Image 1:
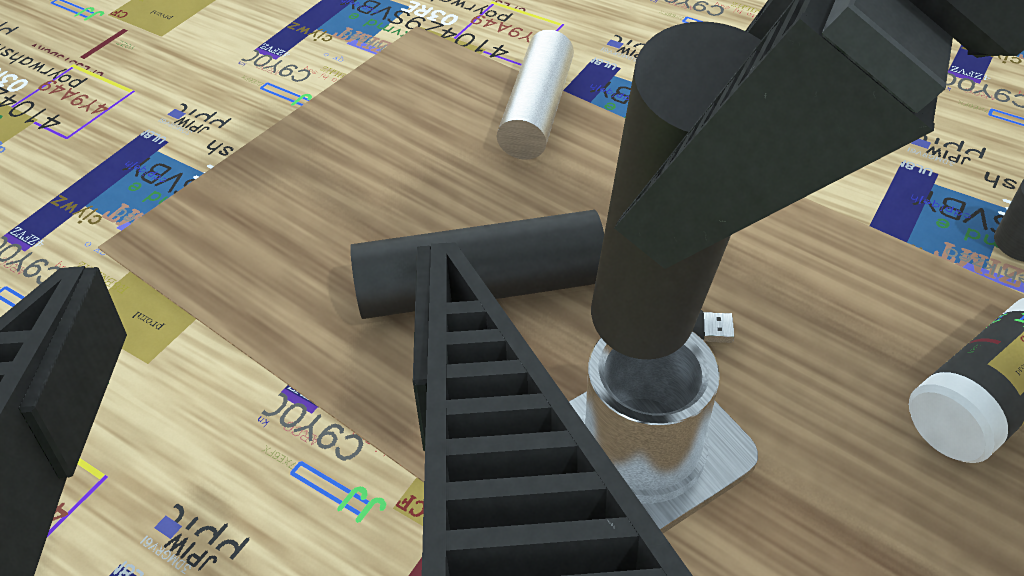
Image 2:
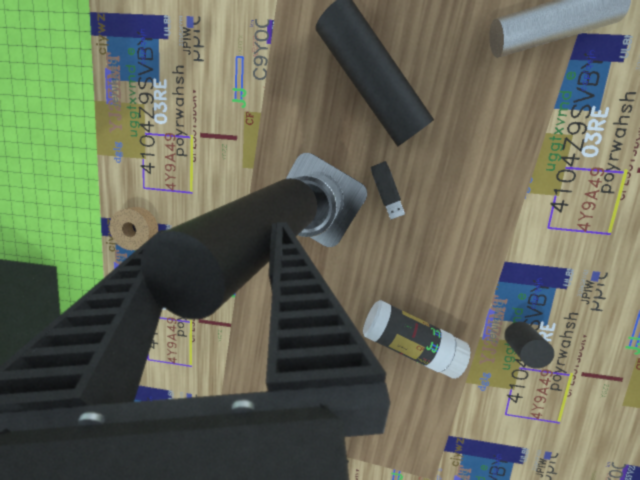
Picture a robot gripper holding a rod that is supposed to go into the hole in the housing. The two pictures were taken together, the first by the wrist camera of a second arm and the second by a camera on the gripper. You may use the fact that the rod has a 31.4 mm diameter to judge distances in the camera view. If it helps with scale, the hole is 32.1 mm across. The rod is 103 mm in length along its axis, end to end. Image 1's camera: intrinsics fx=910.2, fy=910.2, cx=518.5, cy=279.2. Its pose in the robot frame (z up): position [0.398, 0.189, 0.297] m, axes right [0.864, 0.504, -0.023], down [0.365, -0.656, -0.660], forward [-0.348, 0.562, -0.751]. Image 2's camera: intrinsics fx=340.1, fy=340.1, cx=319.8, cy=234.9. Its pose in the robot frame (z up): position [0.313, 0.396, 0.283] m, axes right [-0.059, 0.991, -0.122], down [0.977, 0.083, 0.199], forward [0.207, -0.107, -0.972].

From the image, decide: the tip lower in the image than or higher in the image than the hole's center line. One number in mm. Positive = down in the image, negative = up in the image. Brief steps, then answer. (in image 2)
Tip at (292, 204), hole at (305, 206)
Gap along the axis ≈ 30.1 mm
Pushed straight in, it lands at (301, 199)
Its miss has a component of 7.3 px up in the image
Scale that way ≈ 1.46 px/mm
Offset = 7.3 / 1.46 = 5.0 mm
So: -5.0

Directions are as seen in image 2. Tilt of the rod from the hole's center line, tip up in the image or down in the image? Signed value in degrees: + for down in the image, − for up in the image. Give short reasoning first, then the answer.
Tip at (292, 204)
50 mm back along its center line: (254, 229)
If it were straight, that would be at (269, 216)
The difference has a component of 13.3 px down in the image
At about 2.14 px/mm, that's 13.3 / 2.14 = 6.2 mm
Its rear end leans asin(6.2 / 50) = 7° that way, so its tip points up in the image
So: -7

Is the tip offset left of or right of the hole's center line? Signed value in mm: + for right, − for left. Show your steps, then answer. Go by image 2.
Tip at (292, 204), hole at (305, 206)
Gap along the axis ≈ 30.1 mm
Pushed straight in, it lands at (301, 199)
Its miss has a component of 4.7 px left
Scale that way ≈ 1.44 px/mm
Offset = 4.7 / 1.44 = 3.3 mm
So: -3.3
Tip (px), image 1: (642, 312)
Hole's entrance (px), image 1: (653, 368)
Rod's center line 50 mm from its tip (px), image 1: (669, 220)
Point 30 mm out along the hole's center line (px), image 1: (662, 310)
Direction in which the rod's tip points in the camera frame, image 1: [-0.02, 0.50, 0.87]
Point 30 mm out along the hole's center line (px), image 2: (297, 212)
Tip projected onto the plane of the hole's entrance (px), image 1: (635, 370)

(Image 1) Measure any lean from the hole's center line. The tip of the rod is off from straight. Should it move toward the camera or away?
toward

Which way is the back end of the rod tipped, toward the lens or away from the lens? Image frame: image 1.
Toward the lens

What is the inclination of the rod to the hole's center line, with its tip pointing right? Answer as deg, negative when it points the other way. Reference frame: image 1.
-5

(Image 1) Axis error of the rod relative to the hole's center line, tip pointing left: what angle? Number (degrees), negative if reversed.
5
